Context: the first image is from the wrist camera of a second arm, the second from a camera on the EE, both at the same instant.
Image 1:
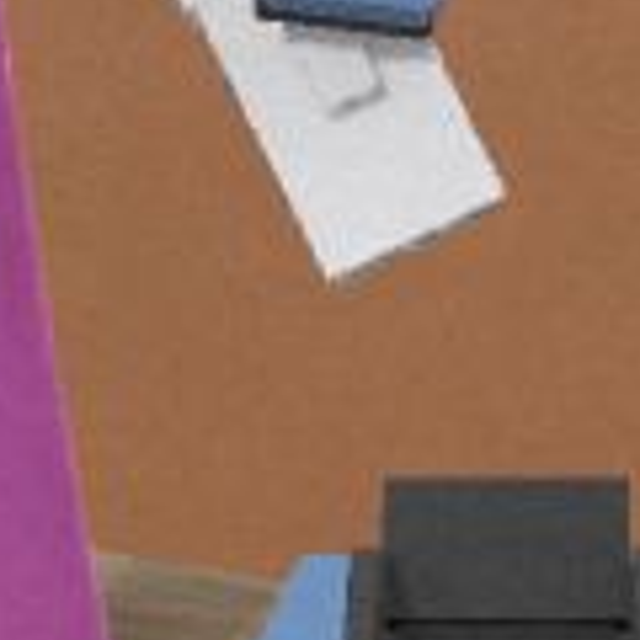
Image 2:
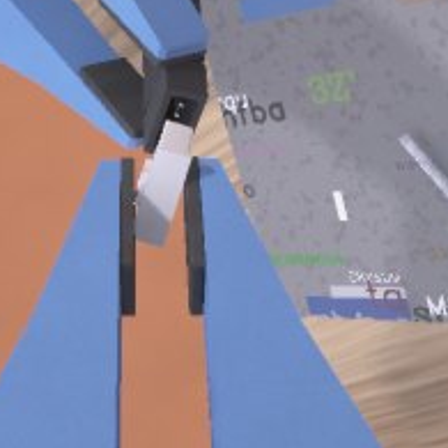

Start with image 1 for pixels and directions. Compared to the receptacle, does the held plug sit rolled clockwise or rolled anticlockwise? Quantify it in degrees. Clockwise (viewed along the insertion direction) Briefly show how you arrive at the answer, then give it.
Across its leading end, its midline runs from (330, 287) to (505, 202)
Matched to the receptacle, that would run from (330, 287) to (505, 202)
So it's rolled about 0°
Answer: 0 degrees
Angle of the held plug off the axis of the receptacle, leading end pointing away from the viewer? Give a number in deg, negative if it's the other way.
13
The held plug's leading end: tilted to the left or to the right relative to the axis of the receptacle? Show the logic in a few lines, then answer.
Leading end at (418, 244)
10 mm back along its center line: (360, 126)
If it were straight, that would be at (418, 122)
The difference has a component of 57.0 px to the left
At about 12.95 px/mm, that's 57.0 / 12.95 = 4.4 mm
Its tail end leans asin(4.4 / 10) = 26° that way, so its leading end points to the right
Answer: right
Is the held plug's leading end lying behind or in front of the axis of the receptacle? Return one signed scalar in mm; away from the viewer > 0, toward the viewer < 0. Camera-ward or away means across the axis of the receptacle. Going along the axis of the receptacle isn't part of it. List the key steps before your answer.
Image 1: leading end at (418, 244), receptacle at (505, 490)
Image 2: leading end at (169, 160), receptacle at (175, 125)
Let g be the gap along the axis, d the offset away from image 1's camera, and s the offset to the right in image 1
s ≈ -6.8 mm
In image 1 it looks 18.9 mm out along the axis: 0.97 g - 0.24 d - 0.01 s = 18.9
In image 2 it looks -1.5 mm across the axis (right is positive): 0.95 d - 0.3 s = -1.5
Solving: g = 18.5 mm, d = -3.7 mm
Answer: -3.7
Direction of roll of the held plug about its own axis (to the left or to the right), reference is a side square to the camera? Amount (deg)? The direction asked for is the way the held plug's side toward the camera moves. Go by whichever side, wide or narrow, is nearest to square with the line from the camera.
4 degrees right
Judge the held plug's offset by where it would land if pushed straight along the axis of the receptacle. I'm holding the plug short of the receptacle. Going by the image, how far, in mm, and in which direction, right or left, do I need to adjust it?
6.8 mm, right
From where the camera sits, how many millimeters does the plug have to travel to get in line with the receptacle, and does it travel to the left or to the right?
6.8 mm, to the right
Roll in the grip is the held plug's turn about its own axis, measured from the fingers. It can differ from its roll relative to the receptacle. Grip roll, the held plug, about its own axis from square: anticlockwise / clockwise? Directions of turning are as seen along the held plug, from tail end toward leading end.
clockwise
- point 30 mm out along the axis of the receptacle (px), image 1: (504, 124)
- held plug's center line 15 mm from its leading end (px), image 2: (163, 182)
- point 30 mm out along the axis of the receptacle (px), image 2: (180, 230)
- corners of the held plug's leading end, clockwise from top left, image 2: (166, 119), (194, 128), (171, 199), (144, 191)
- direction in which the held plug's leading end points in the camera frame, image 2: [0.10, -0.29, 0.95]
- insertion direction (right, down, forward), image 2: [0.00, -0.72, 0.70]
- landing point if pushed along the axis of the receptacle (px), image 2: (166, 98)
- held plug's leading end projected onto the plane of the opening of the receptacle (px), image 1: (417, 478)
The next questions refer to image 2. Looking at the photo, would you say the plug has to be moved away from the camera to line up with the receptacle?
Yes
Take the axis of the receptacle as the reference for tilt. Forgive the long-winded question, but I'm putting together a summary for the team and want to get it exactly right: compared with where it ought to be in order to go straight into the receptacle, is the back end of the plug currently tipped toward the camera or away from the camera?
Toward
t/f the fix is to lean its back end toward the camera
false
